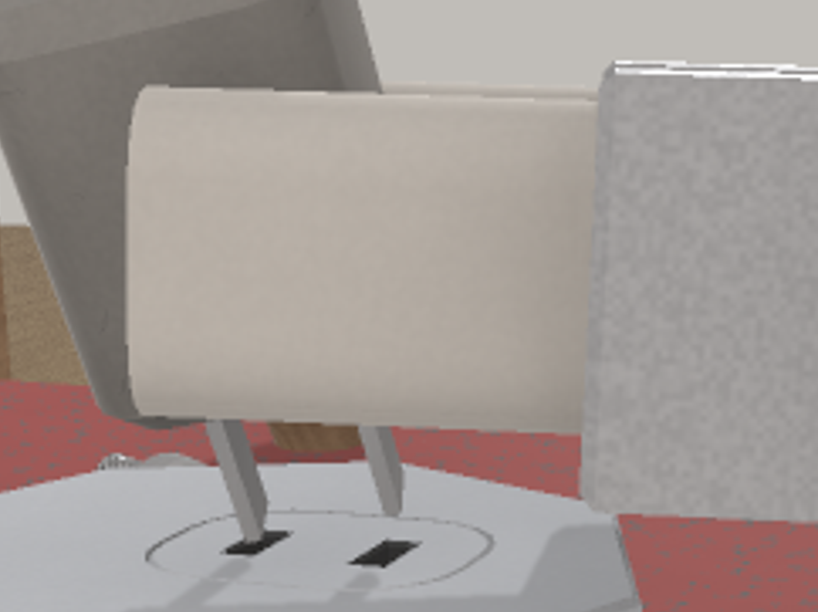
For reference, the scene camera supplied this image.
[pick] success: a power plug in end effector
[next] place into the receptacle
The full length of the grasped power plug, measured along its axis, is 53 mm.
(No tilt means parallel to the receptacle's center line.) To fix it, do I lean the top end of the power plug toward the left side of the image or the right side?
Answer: Right side

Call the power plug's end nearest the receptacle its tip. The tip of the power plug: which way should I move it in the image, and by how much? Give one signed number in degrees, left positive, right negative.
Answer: 13°

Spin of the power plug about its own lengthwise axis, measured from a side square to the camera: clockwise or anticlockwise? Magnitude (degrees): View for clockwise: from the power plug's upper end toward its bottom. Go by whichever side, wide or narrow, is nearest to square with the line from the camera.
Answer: Clockwise, 13 degrees

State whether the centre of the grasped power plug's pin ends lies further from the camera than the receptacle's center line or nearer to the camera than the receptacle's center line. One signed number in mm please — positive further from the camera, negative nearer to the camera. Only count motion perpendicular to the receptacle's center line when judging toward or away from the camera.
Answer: -0.4

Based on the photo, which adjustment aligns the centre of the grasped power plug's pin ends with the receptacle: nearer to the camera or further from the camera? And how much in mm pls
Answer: Further, 0.4 mm
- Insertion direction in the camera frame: [0.03, 0.95, 0.30]
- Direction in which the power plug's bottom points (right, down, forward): [0.24, 0.80, 0.55]
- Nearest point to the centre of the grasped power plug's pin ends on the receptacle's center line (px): (318, 511)
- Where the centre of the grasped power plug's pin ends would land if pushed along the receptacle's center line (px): (328, 548)
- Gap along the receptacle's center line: 3.4 mm
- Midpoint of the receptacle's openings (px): (320, 547)
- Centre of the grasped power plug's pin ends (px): (326, 512)

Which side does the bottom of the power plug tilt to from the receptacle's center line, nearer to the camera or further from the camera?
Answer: Further

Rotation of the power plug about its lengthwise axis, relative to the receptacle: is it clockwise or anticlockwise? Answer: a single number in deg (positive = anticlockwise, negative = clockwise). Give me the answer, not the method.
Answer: +18
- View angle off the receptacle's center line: 75 degrees
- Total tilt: 21 degrees
